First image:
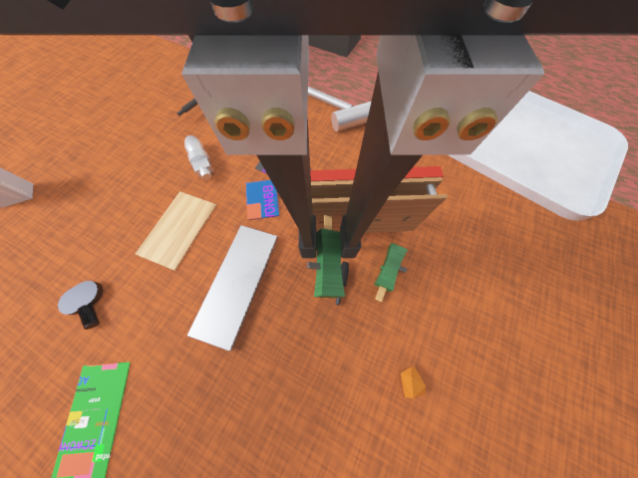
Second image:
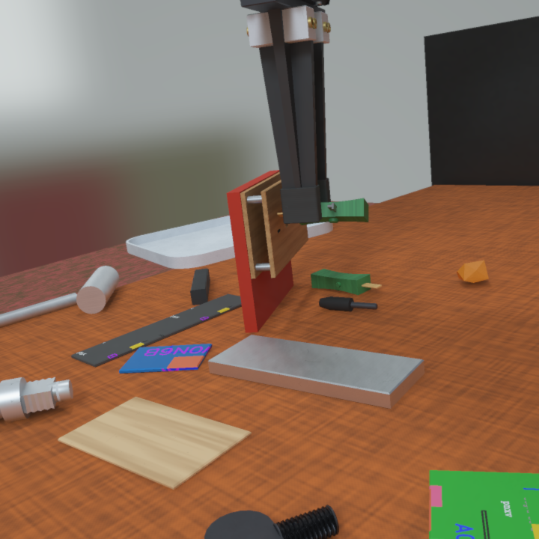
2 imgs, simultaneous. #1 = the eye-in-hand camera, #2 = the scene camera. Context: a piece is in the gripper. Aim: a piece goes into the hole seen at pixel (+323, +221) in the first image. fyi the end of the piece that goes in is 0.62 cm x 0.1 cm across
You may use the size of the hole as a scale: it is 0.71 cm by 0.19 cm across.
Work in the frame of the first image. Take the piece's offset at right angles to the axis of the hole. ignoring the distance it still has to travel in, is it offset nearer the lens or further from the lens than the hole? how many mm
nearer the lens, 10 mm

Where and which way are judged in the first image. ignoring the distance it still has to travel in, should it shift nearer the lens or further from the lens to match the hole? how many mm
further from the lens, 10 mm

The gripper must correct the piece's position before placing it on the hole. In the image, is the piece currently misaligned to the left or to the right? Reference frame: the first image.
To the right

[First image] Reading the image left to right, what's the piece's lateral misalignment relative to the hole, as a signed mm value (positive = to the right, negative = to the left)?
+3 mm

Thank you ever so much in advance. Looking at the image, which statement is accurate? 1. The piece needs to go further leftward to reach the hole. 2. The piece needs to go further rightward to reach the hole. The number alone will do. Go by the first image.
1

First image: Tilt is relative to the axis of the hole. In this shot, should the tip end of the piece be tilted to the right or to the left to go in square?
It should be tilted to the left.

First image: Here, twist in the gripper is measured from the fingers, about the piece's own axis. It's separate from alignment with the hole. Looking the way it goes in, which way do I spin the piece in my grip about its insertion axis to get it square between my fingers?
Counterclockwise

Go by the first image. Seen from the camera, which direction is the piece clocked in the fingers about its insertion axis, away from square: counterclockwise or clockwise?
clockwise

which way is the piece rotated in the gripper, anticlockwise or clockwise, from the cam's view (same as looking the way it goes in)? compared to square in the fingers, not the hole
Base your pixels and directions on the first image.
clockwise

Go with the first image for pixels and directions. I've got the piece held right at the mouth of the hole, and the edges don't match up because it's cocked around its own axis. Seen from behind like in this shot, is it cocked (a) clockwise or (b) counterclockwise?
a
